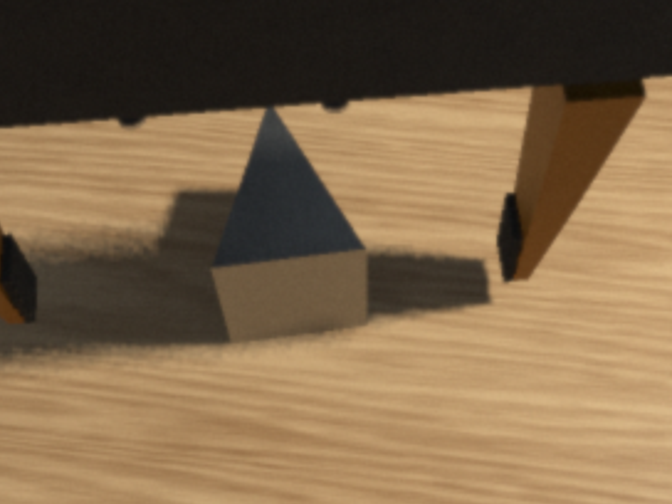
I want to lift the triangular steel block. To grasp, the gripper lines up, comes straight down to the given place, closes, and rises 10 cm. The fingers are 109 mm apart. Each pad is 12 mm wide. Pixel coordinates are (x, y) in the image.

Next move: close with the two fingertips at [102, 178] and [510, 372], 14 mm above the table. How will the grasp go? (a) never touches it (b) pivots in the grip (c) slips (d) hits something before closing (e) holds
e
